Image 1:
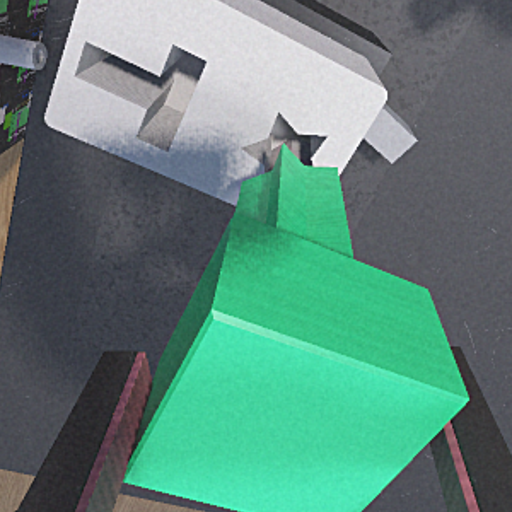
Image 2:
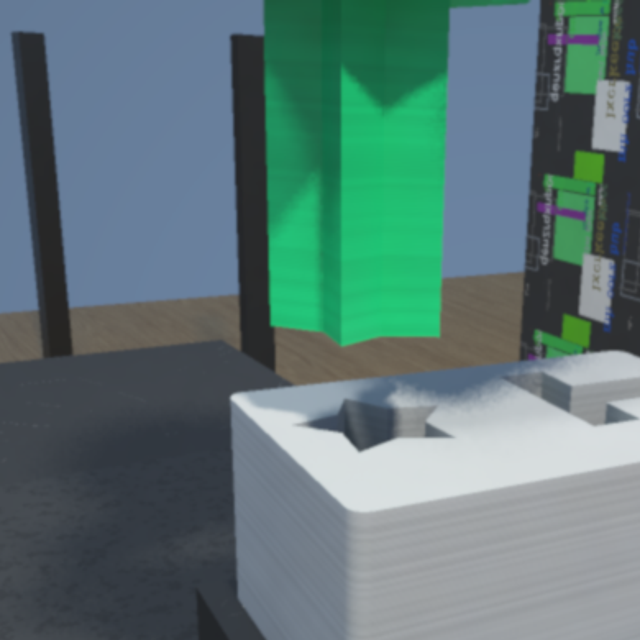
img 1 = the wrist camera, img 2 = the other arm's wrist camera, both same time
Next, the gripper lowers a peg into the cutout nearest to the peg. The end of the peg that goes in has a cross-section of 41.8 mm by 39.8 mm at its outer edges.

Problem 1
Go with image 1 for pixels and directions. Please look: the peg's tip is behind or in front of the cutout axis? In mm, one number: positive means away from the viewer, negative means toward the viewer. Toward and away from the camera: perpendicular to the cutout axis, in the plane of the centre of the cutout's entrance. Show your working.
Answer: Image 1: tip at [292, 187], cutout at [286, 154]
Image 2: tip at [360, 324], cutout at [378, 422]
Let g be the gap along the axis, d the offset away from image 1's camera, and s the offset to the right in image 1
s ≈ 3.3 mm
In image 1 it looks 14.3 mm out along the axis: 0.43 g + 0.9 d - 0.02 s = 14.3
In image 2 it looks 24.7 mm out along the axis: 0.94 g + 0.21 d - 0.25 s = 24.7
Solving: g = 26.4 mm, d = 3.3 mm
=> 3.3
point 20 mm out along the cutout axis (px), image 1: [285, 174]
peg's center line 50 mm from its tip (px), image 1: [290, 261]
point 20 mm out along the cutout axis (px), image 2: [379, 348]
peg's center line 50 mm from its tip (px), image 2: [361, 118]
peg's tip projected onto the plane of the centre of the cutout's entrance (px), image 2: [359, 422]
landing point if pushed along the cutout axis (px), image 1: [292, 161]
